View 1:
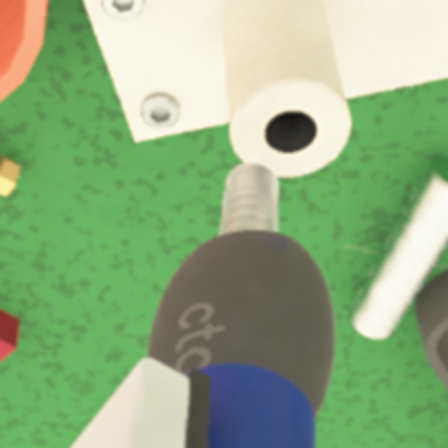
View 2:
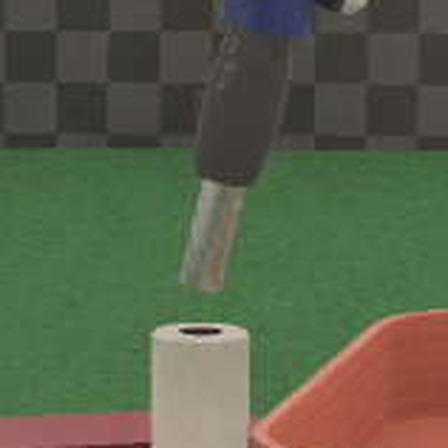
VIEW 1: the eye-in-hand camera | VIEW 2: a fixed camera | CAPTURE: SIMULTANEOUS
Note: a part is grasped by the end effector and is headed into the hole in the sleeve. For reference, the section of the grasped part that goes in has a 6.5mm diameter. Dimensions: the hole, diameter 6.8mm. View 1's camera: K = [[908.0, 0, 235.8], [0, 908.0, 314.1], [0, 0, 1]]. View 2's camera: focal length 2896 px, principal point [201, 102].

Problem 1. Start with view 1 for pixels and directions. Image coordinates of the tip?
[252, 185]

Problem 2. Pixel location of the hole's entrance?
[290, 132]

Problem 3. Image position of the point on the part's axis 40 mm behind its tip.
[235, 413]

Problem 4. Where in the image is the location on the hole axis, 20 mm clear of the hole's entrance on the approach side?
[309, 246]

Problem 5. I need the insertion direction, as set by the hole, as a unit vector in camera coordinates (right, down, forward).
[-0.06, -0.75, 0.65]

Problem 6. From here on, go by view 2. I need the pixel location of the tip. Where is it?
[198, 287]

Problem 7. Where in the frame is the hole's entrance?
[201, 331]

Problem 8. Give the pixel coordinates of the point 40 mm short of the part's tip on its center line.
[260, 35]

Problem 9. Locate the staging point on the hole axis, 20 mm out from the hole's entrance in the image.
[202, 201]

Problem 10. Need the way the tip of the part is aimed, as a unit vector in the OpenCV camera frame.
[-0.24, 0.97, 0.11]

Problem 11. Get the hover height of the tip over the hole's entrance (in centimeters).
0.57 cm

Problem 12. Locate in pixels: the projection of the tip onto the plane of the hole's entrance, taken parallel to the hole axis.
[198, 323]

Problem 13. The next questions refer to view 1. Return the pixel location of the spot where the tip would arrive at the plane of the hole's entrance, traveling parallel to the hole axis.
[248, 154]

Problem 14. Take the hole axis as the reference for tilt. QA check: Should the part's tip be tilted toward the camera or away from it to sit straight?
The tip should be tilted 12° toward the camera.

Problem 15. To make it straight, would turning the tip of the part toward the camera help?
Yes

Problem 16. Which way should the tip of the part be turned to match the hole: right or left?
Left

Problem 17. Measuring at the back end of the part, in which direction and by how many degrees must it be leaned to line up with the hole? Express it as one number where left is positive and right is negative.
-5°

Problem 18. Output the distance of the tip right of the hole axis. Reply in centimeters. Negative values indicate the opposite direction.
-0.55

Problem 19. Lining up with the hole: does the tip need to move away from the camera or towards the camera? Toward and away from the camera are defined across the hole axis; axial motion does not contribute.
Towards
